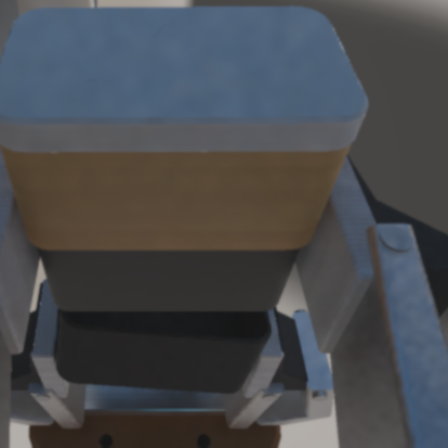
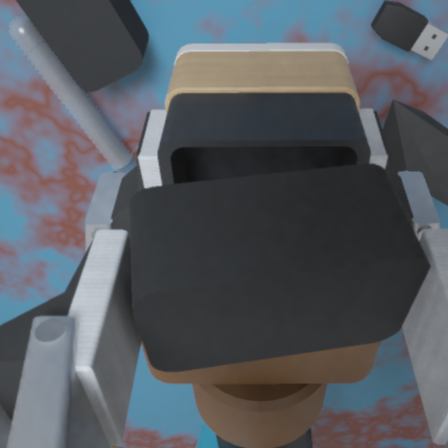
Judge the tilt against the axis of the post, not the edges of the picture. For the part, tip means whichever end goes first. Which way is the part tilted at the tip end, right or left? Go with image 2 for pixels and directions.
Left
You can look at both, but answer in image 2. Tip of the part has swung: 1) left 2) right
1
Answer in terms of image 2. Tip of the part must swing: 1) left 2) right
2
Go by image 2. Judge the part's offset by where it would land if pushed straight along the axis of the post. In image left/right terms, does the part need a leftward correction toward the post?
No
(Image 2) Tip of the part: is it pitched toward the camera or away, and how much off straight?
Toward, 9°
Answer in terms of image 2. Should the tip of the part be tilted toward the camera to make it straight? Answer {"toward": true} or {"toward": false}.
{"toward": false}
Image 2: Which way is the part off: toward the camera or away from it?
Toward the camera, 3 mm.
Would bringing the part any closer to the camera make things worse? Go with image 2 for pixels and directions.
Yes
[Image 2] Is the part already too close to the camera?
Yes
